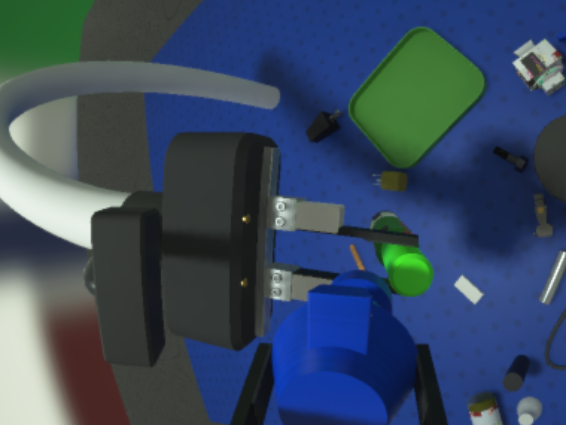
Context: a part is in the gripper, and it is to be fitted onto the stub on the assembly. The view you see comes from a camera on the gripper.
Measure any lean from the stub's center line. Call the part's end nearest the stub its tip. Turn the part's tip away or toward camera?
away
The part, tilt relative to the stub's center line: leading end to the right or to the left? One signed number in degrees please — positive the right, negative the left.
6
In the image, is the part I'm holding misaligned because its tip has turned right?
Yes
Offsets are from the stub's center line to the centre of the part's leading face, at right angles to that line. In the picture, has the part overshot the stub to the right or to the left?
It has overshot to the left.
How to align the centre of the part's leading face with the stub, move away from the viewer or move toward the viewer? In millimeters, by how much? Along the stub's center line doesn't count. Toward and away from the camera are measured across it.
3.2 mm toward
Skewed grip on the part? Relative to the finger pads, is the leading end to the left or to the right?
right
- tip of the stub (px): x=411, y=276
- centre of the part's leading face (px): x=359, y=301
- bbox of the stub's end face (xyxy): [393, 258, 430, 294]
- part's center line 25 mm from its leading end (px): x=353, y=326
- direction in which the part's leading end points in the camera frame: [0.09, -0.26, 0.96]
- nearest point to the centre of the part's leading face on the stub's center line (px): x=414, y=280
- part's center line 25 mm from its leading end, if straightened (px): x=359, y=322
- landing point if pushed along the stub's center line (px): x=359, y=296
